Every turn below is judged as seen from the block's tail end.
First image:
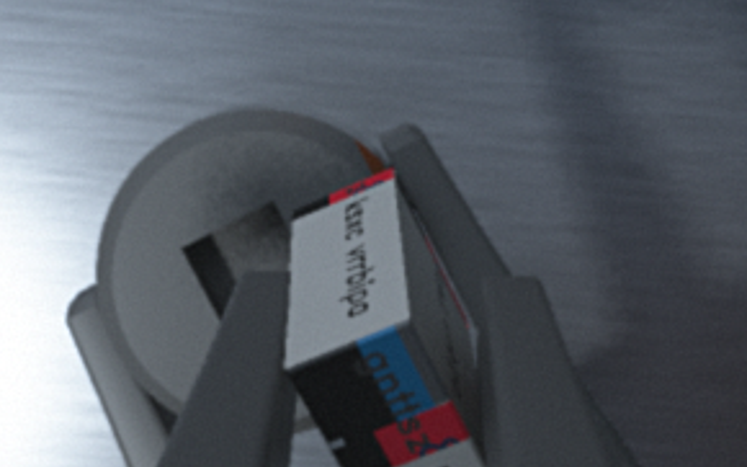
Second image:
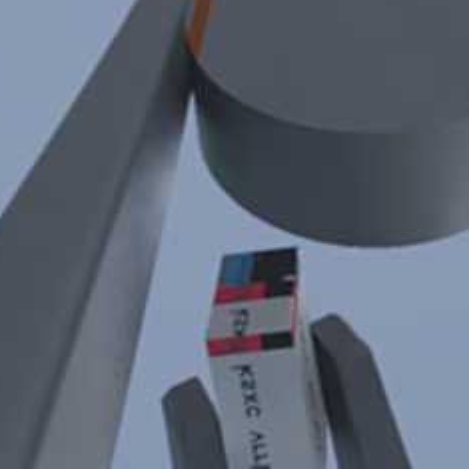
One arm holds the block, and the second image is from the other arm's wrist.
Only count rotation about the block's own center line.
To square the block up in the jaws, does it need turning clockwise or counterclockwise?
clockwise
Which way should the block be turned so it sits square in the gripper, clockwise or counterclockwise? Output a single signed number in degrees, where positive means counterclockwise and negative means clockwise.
-25.1
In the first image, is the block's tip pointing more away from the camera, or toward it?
away
